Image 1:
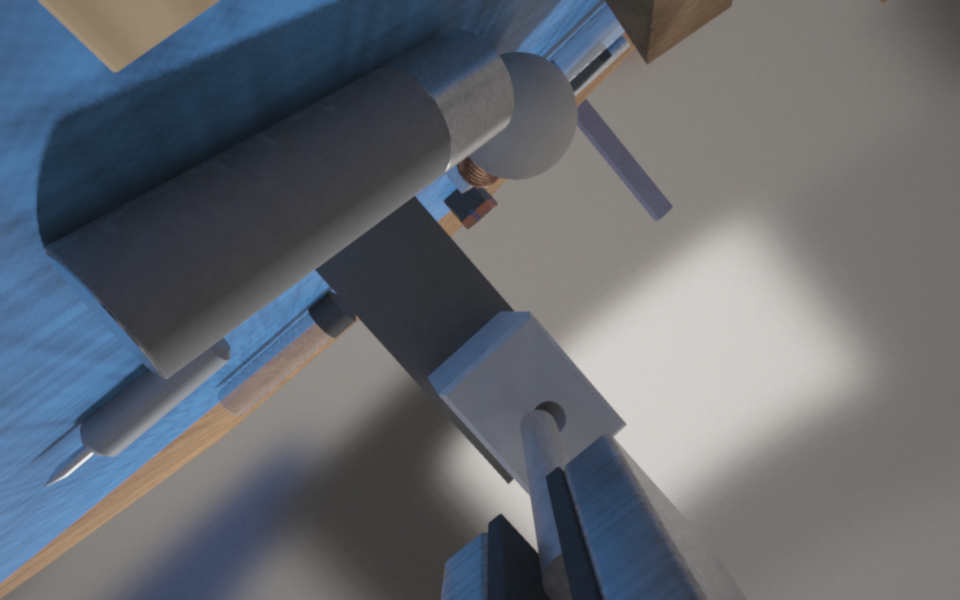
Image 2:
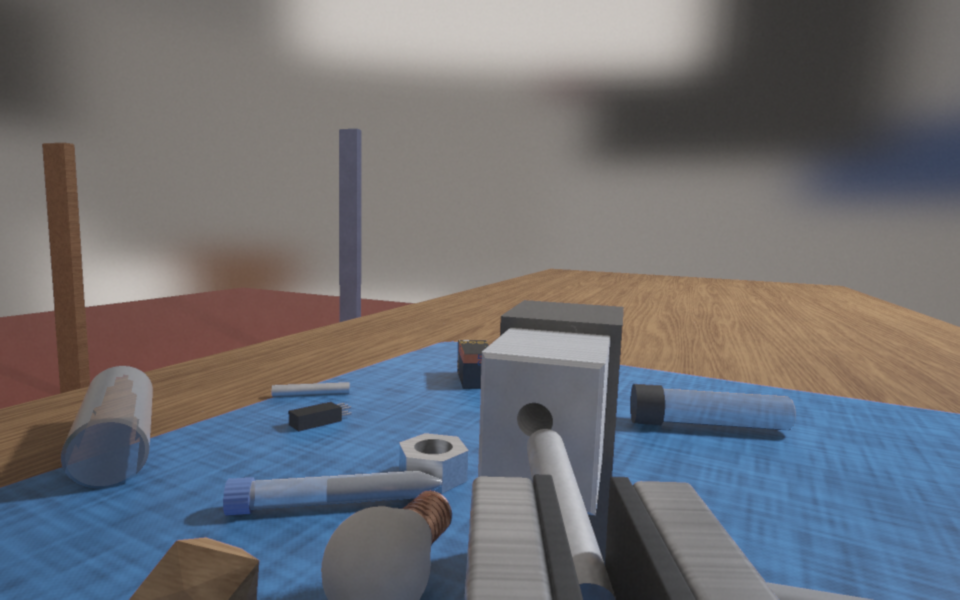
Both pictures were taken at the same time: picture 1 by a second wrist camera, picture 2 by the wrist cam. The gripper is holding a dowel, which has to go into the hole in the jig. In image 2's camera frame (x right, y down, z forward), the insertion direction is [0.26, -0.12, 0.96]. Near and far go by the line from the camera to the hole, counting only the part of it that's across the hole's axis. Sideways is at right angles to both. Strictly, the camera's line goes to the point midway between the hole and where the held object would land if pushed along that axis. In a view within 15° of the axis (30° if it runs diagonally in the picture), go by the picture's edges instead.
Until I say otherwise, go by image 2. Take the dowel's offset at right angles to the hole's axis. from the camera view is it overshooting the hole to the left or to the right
to the right
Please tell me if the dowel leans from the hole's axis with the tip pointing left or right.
left
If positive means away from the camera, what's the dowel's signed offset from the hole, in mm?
+1.3 mm
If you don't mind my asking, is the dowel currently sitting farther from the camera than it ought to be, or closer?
farther
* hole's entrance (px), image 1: [548, 419]
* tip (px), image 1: [538, 427]
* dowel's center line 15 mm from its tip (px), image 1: [546, 461]
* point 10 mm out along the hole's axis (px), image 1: [564, 429]
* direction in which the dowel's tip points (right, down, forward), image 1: [0.02, -0.14, 0.99]
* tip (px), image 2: [545, 446]
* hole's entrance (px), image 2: [534, 420]
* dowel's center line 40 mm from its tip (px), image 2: [579, 584]
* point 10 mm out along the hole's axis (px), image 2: [526, 438]
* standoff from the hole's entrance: 6.5 mm
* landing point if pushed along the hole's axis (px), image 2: [549, 434]
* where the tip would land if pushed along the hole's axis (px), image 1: [529, 420]
